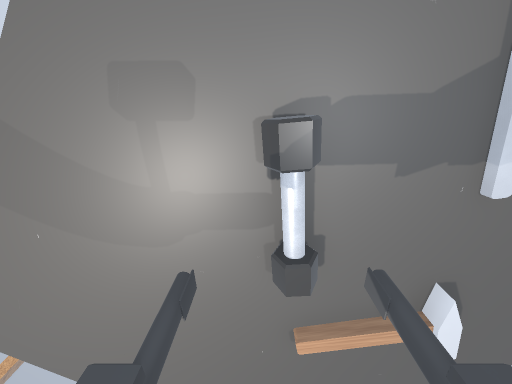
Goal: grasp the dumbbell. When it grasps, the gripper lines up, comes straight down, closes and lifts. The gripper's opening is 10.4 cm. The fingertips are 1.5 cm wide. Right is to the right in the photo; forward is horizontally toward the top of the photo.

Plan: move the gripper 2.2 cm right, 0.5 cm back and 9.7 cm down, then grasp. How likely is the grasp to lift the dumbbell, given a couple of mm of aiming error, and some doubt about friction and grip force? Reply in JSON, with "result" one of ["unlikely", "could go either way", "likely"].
{"result": "likely"}

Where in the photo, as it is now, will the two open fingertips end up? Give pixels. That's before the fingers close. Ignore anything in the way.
[242, 213] and [341, 211]

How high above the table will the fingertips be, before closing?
2.2 cm

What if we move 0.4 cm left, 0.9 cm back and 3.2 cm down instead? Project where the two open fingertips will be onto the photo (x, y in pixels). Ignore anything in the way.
[203, 256] and [338, 254]

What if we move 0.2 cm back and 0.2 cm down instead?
[196, 278] and [363, 277]

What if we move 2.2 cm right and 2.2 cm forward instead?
[228, 249] and [411, 246]
